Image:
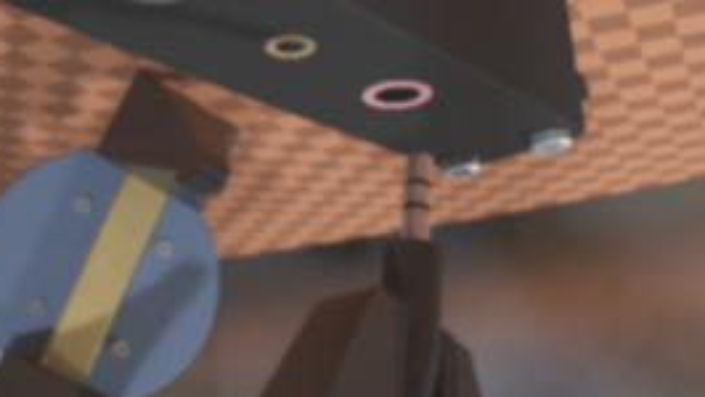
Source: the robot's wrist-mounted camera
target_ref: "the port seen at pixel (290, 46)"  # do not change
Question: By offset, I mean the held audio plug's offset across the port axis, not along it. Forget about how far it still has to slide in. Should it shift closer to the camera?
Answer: Yes
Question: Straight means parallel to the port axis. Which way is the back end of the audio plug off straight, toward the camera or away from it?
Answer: Toward the camera, by 17°.
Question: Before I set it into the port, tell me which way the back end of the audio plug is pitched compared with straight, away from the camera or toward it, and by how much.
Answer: Toward the camera by 17°
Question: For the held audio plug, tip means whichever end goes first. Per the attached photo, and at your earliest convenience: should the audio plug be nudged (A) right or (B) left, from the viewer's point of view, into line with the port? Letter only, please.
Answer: B
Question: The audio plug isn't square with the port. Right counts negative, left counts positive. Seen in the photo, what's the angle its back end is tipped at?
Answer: 8°
